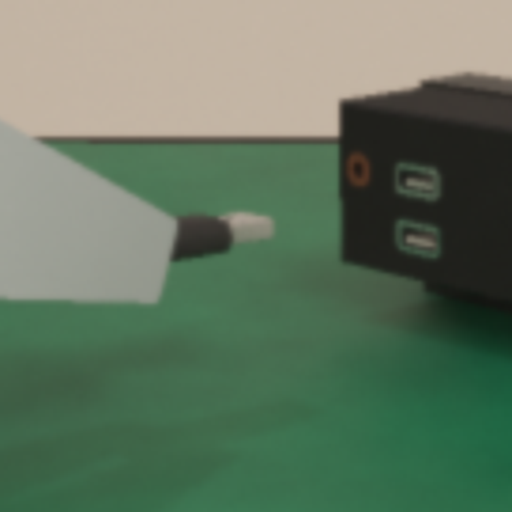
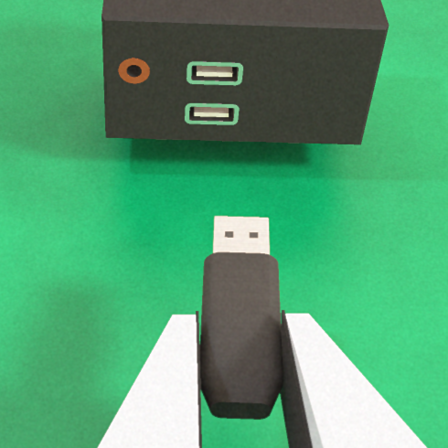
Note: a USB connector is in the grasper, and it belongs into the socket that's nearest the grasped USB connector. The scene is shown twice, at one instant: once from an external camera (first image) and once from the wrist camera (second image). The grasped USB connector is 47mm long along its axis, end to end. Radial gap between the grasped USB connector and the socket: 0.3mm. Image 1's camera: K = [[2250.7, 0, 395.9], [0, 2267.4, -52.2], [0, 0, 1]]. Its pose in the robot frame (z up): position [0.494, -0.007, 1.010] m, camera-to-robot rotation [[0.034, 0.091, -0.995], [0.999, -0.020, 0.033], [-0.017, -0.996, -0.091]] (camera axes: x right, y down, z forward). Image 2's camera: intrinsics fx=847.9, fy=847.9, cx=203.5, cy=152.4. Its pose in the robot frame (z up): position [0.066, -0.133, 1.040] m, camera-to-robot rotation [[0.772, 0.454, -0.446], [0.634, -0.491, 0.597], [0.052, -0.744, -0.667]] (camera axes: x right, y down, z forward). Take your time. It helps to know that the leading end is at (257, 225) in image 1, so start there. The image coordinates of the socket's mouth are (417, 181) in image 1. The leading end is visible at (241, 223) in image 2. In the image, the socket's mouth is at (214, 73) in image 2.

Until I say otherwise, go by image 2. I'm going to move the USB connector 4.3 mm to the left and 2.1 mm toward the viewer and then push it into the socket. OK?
Not yet. Tilt the USB connector's rear end 3° to the right, pivoting on its leading end. Roll it 3° clockwise, as seen from its rear end. Then make that move, and guide it straight in.
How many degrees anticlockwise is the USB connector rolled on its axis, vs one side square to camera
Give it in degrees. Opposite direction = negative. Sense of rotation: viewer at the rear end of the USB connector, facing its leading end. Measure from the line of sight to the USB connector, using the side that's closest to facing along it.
-2
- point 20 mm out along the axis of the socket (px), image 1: (355, 193)
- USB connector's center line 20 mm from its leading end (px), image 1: (183, 237)
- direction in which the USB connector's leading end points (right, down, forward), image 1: [0.77, -0.06, 0.63]
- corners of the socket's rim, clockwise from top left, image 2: (191, 65), (238, 66), (237, 81), (191, 80)
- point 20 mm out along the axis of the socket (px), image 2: (217, 121)
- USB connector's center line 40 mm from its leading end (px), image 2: (240, 376)
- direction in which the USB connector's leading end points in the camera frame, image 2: [0.03, -0.65, 0.76]
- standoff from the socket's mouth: 53.2 mm
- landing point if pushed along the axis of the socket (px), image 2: (231, 78)
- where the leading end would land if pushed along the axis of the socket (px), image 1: (430, 190)
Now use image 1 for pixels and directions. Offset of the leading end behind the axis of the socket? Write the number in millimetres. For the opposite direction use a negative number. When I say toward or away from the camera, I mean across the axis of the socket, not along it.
-3.9
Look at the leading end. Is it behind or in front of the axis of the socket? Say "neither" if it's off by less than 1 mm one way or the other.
in front
